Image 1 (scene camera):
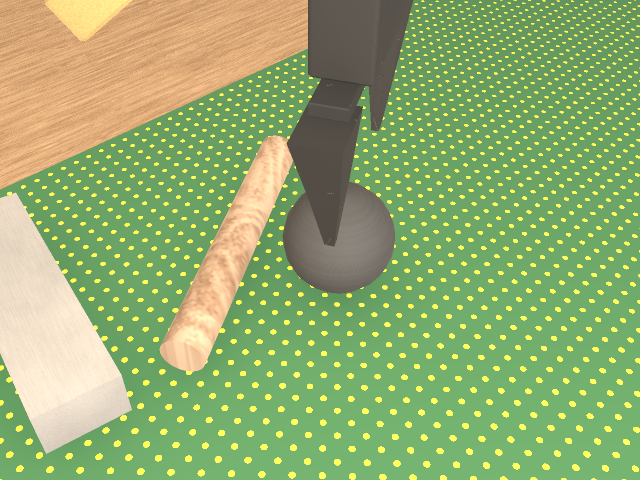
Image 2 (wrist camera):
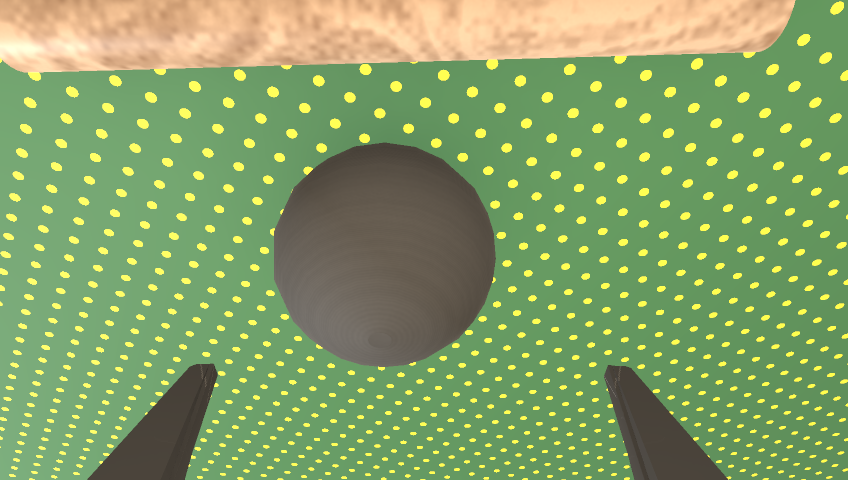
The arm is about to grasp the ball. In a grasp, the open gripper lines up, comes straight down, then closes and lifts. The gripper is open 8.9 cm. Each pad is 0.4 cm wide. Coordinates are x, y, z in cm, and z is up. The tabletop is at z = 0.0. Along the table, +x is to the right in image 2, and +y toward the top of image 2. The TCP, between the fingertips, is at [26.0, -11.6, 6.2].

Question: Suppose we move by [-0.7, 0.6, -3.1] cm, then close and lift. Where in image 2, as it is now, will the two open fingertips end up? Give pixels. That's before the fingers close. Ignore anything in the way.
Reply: [215, 256] and [552, 259]

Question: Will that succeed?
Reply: Yes

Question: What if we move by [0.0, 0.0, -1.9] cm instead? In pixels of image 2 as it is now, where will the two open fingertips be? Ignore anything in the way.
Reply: [236, 306] and [586, 308]

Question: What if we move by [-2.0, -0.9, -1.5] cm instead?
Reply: [161, 344] and [506, 345]

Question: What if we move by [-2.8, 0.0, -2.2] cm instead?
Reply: [131, 297] and [476, 299]

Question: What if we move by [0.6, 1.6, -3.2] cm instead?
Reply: [259, 224] and [610, 227]

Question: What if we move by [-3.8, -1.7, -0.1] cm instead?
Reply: [80, 408] and [438, 409]

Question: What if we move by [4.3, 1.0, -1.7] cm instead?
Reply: [406, 282] and [774, 285]

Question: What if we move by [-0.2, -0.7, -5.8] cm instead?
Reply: [265, 230] and [546, 233]

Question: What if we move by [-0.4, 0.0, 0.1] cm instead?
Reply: [195, 372] and [587, 373]
